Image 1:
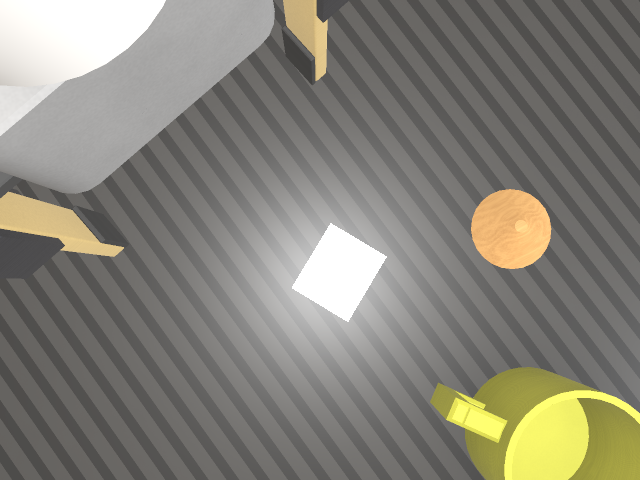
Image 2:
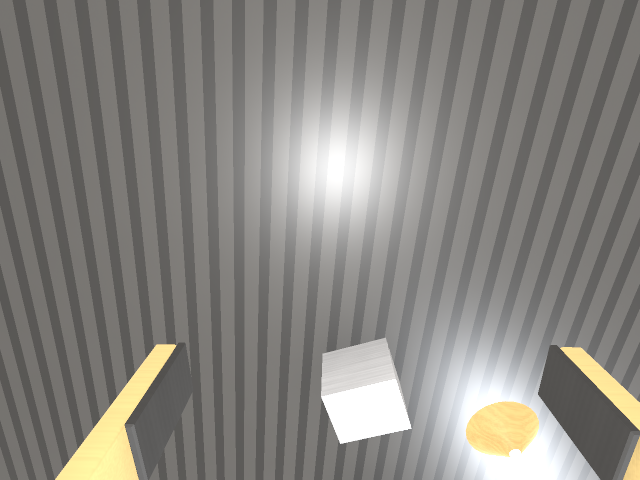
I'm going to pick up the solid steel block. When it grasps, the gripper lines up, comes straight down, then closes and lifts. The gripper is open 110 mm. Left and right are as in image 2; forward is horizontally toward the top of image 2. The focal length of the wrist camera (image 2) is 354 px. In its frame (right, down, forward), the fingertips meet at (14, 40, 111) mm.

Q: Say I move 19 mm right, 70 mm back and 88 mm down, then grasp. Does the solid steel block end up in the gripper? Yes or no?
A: Yes
